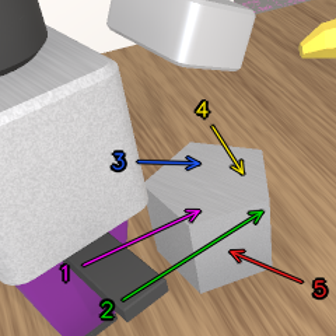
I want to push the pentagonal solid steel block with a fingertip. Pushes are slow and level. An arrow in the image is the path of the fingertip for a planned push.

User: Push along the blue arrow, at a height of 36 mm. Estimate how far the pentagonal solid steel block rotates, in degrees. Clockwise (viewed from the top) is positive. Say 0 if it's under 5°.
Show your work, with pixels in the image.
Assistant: The push goes from [138, 161] to [198, 163].
In the image, it goes mostly right.
The center of mass is at [215, 213]. Projected to the push's height, it's at [212, 190].
The push's line passes above the center of mass.
Pushing right, above the center of mass, turns it clockwise.
Answer: 21
